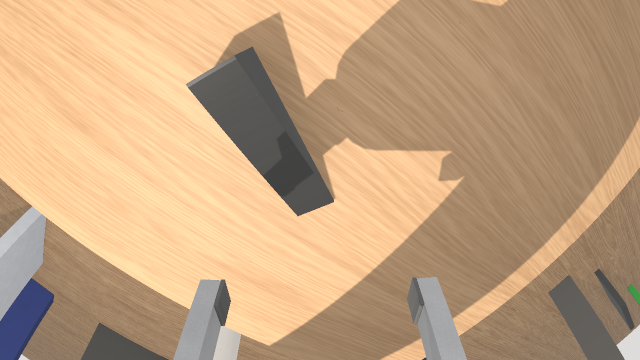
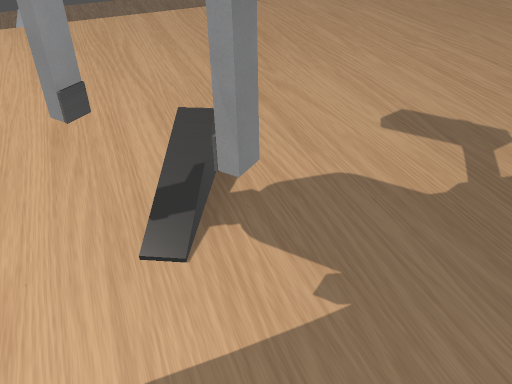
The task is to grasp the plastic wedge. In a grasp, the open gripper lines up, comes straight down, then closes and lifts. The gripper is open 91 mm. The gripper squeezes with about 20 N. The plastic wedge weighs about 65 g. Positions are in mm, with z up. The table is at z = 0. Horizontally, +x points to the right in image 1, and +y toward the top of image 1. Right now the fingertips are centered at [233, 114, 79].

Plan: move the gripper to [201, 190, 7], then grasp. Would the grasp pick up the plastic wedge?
Yes

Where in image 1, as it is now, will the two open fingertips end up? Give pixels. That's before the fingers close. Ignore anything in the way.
[188, 103] and [342, 97]

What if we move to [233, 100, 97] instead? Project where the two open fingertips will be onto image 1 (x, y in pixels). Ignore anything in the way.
[227, 335] and [411, 333]

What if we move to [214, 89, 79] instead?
[205, 316] and [368, 319]
